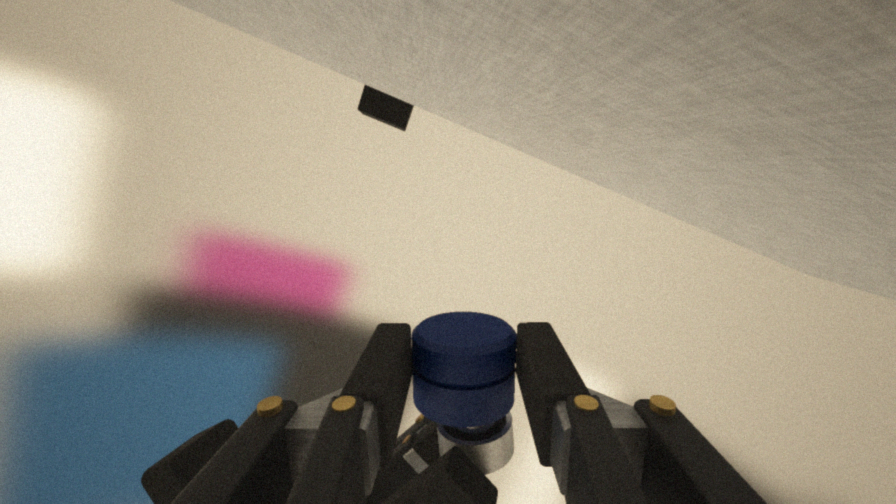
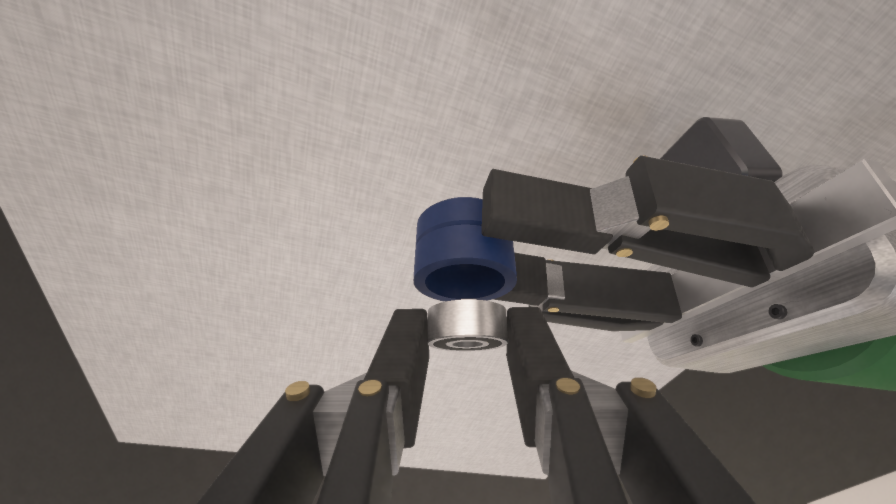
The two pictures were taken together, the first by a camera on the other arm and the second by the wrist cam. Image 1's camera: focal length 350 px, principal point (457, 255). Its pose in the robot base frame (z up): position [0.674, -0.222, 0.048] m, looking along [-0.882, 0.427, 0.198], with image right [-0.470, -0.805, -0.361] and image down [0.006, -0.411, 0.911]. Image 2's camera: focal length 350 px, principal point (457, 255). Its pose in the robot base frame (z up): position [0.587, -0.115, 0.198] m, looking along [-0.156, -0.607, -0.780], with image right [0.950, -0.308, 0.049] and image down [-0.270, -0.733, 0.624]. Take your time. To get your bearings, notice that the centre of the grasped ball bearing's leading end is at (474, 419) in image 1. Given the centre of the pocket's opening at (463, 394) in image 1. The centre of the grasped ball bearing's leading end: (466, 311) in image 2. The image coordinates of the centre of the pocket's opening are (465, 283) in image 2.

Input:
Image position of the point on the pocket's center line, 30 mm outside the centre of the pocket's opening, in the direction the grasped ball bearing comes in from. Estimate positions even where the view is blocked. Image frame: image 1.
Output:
(463, 471)

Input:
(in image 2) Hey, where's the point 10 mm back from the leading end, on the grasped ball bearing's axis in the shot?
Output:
(467, 342)

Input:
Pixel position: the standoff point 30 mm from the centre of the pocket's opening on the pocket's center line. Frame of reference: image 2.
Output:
(466, 377)

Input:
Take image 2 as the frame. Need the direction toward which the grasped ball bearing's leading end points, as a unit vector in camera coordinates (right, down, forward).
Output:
[-0.01, -0.91, 0.42]

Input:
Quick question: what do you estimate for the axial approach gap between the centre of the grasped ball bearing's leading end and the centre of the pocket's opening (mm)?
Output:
8.4

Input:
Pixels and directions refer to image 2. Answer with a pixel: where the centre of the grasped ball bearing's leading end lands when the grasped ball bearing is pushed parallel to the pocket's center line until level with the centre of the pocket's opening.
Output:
(466, 288)

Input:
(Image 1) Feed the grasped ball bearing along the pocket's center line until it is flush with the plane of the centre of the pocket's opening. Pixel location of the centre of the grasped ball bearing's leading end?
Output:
(474, 396)

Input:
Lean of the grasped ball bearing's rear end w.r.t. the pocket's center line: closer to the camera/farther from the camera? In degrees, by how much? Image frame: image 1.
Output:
1° closer

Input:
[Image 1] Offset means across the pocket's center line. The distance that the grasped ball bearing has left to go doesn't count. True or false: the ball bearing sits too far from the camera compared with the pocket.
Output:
False

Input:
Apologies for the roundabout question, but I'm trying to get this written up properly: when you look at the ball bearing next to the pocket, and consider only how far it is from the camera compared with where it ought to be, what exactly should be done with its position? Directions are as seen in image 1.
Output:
Move it farther from the camera

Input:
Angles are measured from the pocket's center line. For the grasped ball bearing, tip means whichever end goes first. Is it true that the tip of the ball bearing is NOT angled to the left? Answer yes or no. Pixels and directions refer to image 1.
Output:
no

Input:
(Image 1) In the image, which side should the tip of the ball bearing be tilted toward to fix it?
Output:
Right

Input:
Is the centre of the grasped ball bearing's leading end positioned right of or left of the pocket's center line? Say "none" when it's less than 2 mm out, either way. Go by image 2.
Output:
none

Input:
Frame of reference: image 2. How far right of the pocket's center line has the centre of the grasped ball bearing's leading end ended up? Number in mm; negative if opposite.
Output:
+0.5

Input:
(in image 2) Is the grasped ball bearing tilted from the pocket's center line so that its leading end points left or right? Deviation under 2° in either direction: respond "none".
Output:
none
